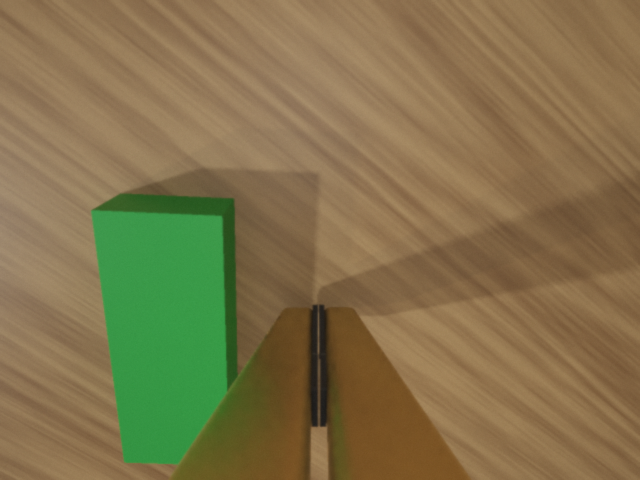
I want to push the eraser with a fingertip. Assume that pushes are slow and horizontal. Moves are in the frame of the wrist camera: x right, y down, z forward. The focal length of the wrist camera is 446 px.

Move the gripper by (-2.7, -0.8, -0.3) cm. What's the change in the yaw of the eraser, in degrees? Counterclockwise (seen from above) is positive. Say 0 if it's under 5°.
31

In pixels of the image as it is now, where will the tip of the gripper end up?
(190, 285)

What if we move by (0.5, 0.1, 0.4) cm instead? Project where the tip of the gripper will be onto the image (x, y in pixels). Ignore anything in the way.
(339, 322)
